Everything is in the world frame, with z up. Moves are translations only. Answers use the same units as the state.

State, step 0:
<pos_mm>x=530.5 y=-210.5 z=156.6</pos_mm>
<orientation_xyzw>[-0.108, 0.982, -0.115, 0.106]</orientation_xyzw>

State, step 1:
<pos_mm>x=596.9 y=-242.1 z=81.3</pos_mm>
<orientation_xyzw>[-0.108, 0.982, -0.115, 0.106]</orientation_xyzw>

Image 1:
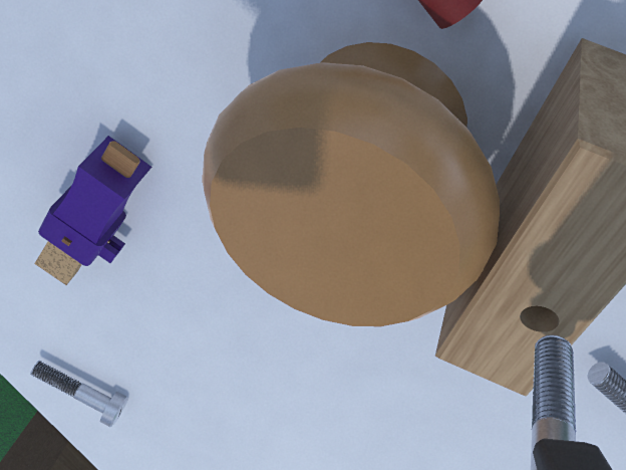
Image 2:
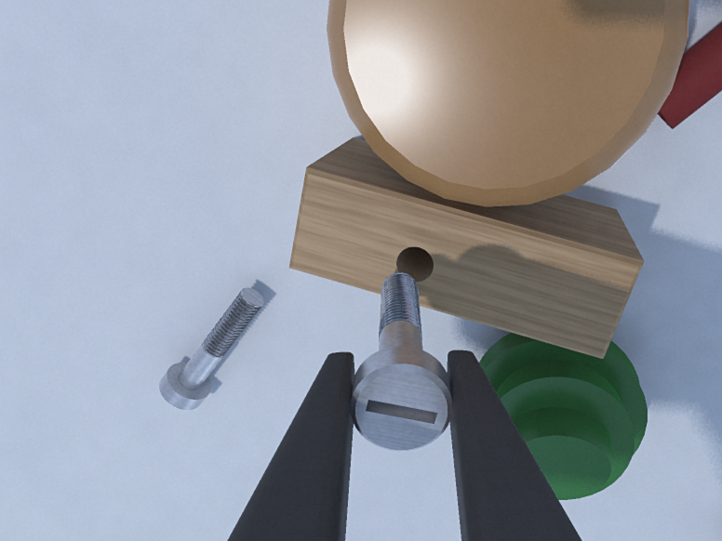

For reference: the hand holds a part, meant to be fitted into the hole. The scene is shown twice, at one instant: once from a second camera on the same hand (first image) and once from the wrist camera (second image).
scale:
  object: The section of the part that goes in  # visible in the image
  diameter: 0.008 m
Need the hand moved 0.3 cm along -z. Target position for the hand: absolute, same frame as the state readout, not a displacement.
x=596.9 y=-242.1 z=78.3
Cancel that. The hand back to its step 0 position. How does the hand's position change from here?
x=-66.4 y=31.6 z=75.3
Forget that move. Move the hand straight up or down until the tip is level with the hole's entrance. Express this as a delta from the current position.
x=0.0 y=0.0 z=-4.9
